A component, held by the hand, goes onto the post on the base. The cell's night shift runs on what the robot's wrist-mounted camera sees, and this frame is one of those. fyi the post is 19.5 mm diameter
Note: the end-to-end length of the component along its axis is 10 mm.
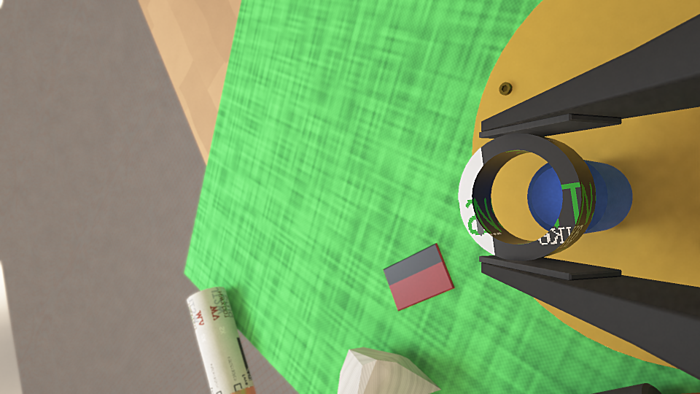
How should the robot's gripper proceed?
Move the component 6.6 mm nearer to the camera. Then push it straight on.
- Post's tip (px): (562, 196)
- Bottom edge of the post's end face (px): (562, 228)
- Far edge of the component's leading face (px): (477, 196)
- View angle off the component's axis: 22.8°
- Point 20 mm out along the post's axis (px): (528, 196)
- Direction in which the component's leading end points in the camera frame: [0.69, -0.01, 0.73]
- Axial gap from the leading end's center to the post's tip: 2.2 mm
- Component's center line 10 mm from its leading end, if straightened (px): (514, 196)
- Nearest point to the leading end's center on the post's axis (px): (558, 196)
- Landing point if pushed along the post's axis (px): (535, 196)
